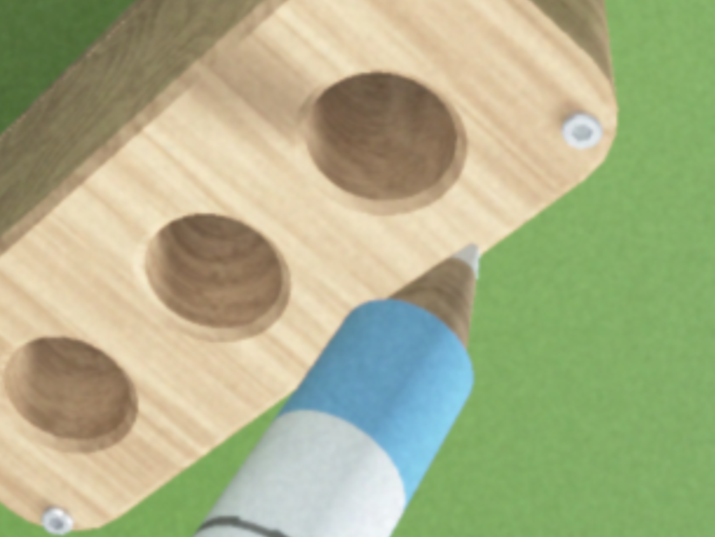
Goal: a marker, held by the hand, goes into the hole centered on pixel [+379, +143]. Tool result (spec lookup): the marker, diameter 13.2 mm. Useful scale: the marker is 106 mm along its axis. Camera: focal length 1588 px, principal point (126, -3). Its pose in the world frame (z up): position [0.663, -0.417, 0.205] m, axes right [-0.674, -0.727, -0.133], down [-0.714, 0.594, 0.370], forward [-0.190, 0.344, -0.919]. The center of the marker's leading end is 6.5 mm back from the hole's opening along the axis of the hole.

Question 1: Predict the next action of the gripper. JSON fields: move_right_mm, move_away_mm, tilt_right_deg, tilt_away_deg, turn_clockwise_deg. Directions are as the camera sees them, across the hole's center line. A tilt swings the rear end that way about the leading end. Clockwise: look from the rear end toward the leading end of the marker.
{"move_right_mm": -10.4, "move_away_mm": -7.5, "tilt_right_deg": 19, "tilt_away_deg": -3, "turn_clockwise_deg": 0}
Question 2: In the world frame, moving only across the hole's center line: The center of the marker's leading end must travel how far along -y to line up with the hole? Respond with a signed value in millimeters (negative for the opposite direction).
-2.6
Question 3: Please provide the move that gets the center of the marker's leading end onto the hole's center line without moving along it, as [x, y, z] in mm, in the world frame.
[12.5, 2.6, -0.2]
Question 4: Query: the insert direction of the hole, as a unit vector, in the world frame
[0.01, -0.12, -0.99]
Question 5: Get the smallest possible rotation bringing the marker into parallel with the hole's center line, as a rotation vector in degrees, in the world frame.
[15, -11, 1]
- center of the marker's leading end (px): (473, 248)
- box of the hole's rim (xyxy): [304, 77, 455, 206]
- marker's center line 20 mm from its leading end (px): (398, 367)
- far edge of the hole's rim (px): (375, 206)
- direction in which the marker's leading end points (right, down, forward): [0.51, -0.44, 0.74]
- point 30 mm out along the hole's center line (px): (355, 321)
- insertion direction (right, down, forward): [0.21, -0.44, 0.87]
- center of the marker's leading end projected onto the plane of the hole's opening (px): (474, 212)
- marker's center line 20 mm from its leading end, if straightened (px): (469, 376)
